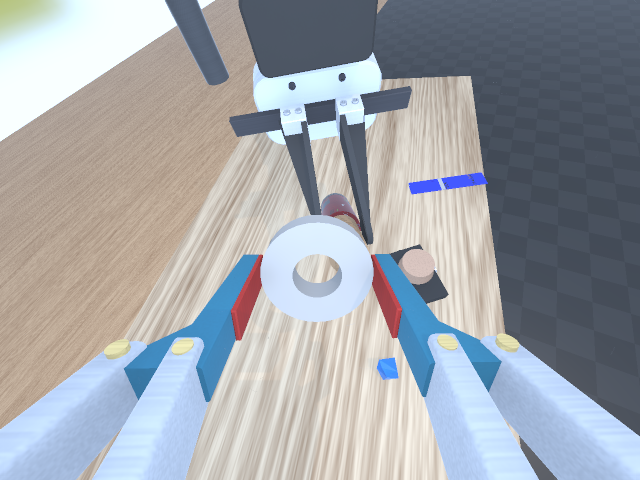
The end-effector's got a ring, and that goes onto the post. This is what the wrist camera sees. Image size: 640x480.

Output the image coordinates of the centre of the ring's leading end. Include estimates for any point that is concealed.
(317, 263)
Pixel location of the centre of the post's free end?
(349, 256)
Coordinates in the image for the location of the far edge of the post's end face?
(351, 274)
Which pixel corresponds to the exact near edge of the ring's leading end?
(308, 215)
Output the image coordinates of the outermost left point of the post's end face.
(329, 259)
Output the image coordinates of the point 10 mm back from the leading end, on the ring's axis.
(317, 274)
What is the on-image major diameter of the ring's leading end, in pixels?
101 px
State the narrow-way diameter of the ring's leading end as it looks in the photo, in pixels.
91 px
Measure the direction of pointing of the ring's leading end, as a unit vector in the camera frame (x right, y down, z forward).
[-0.03, -0.37, 0.93]
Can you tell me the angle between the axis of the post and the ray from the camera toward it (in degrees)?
27°
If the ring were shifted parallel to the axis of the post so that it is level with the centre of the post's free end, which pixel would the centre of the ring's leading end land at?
(317, 259)
